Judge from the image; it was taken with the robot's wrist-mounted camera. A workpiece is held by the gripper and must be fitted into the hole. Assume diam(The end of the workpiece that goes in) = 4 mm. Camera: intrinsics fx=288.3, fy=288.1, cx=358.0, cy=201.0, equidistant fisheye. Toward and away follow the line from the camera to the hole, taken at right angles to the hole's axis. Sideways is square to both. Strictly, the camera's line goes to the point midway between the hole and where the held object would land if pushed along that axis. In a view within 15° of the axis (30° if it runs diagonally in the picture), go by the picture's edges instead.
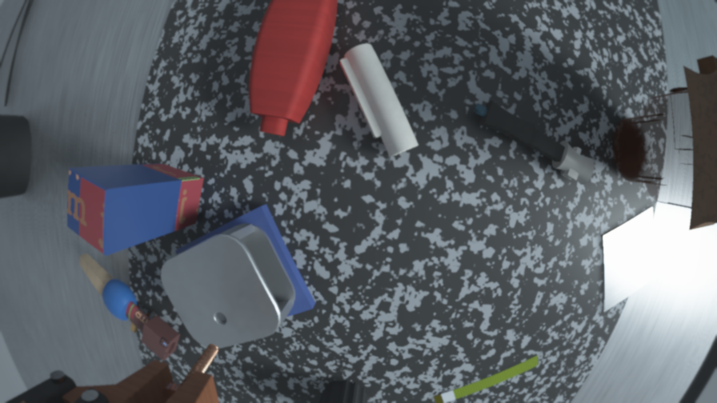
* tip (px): x=213, y=347
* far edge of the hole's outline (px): x=217, y=321

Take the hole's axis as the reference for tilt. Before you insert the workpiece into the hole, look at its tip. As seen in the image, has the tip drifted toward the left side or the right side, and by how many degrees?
The left side, 4.4 degrees

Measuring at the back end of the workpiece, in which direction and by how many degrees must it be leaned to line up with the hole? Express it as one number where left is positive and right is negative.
+4.4°
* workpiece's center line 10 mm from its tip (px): x=201, y=364
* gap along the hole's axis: 11 mm
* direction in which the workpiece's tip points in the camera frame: [-0.02, -0.13, 0.99]
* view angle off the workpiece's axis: 46.0°

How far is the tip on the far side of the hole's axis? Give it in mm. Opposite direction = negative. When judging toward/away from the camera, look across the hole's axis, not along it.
3

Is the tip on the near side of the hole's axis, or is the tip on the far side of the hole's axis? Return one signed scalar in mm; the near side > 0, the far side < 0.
-3
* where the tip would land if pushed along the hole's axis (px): x=227, y=332
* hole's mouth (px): x=220, y=318
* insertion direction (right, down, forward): [0.08, -0.13, 0.99]
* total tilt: 5.7°
